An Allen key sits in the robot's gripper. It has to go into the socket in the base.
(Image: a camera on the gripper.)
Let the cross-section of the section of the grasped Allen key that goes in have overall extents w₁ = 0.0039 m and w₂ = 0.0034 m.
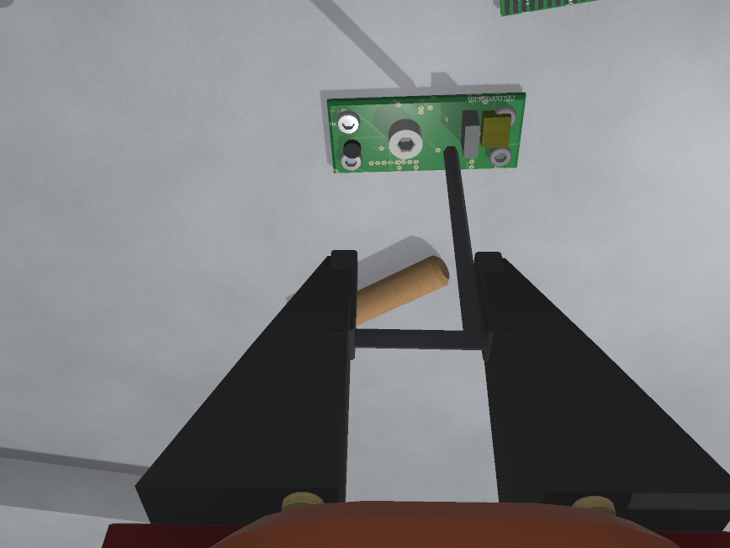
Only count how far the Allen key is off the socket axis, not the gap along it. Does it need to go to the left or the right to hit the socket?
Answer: left
